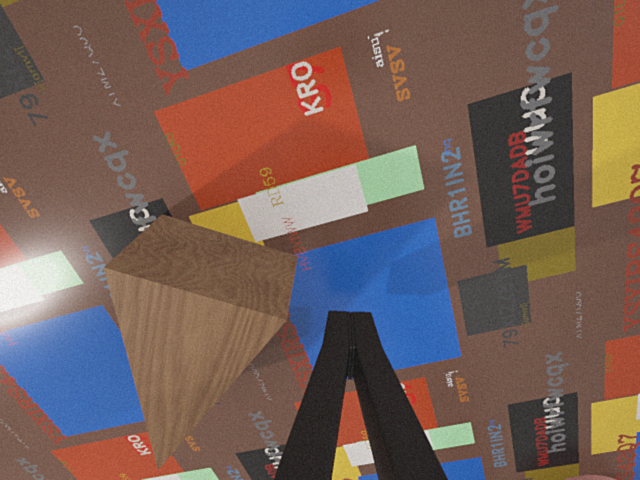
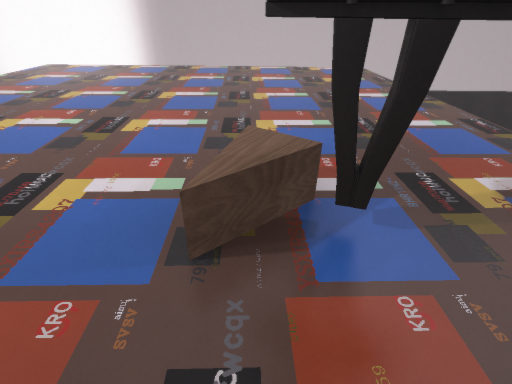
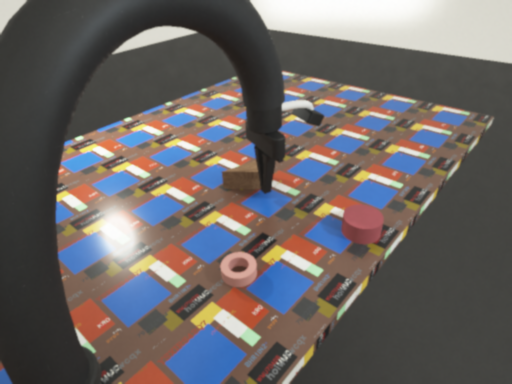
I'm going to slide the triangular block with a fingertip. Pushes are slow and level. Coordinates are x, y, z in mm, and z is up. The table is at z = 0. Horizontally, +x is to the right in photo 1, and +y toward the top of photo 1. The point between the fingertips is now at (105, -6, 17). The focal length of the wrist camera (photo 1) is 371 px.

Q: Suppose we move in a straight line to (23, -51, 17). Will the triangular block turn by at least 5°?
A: Yes.

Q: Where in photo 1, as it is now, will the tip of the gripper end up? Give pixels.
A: (168, 400)
